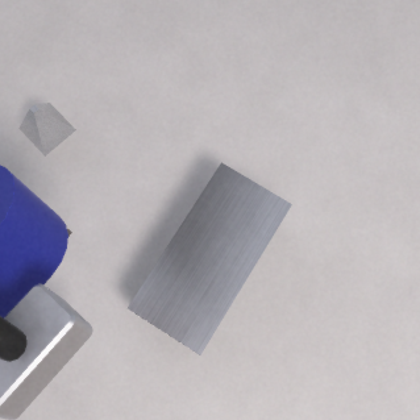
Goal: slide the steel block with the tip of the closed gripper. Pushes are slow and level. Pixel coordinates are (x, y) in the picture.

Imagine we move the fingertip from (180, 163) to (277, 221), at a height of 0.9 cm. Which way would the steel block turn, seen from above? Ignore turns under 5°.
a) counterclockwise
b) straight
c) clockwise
c
